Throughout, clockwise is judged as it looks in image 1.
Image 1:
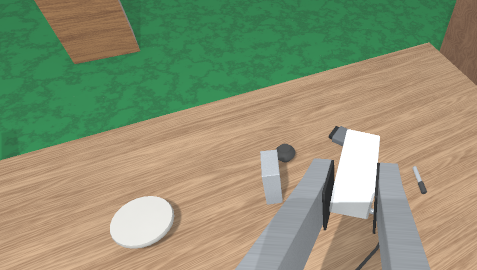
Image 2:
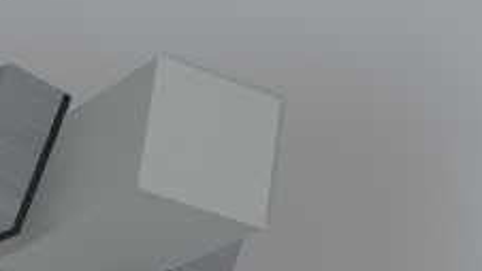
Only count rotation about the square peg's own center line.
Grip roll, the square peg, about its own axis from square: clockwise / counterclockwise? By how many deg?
10° clockwise

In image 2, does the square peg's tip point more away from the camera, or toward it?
Toward

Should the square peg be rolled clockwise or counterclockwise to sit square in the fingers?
Counterclockwise
